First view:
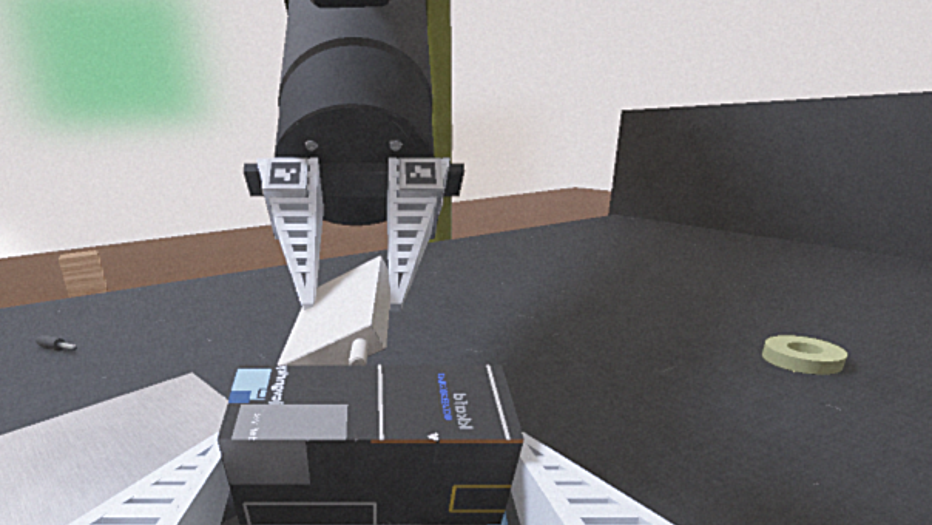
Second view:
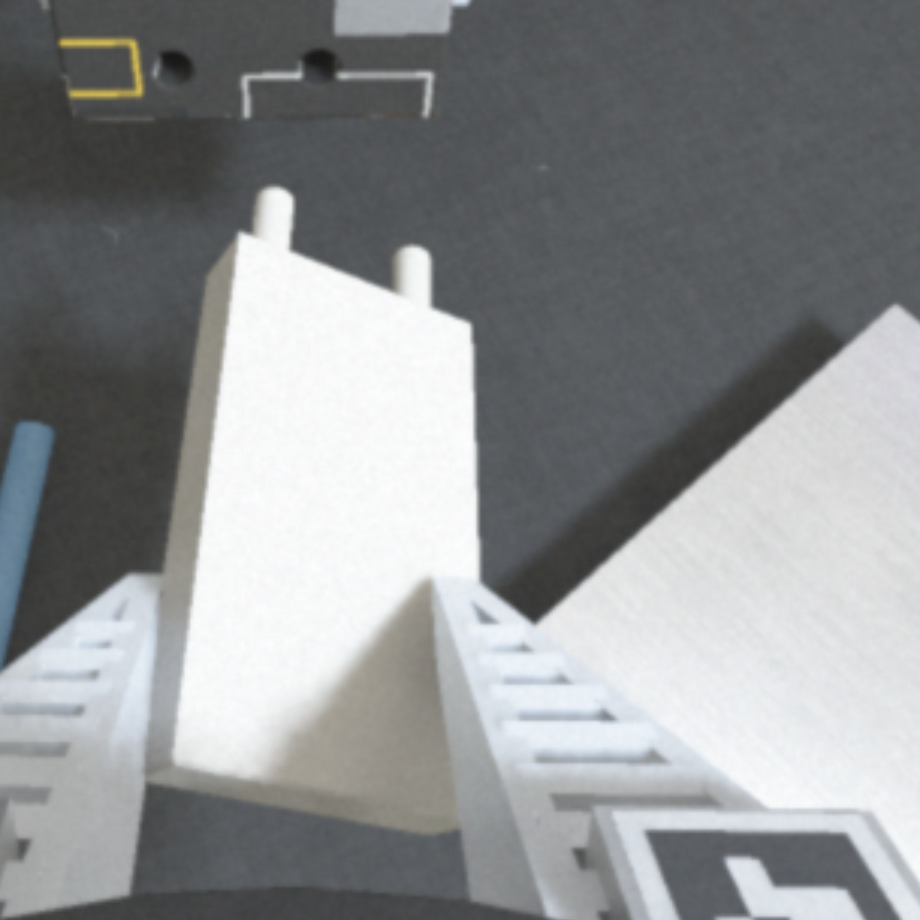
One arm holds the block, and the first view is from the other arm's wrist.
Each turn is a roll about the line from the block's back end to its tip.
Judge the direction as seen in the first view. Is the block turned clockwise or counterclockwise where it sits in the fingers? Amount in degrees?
counterclockwise, 28°

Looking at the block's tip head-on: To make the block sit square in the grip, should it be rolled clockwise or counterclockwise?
clockwise

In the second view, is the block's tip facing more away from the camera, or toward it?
away

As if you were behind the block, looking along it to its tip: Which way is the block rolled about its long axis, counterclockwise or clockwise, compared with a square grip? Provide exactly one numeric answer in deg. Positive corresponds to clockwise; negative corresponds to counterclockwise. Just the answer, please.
+28

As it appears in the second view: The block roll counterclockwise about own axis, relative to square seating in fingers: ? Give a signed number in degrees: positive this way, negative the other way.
-28
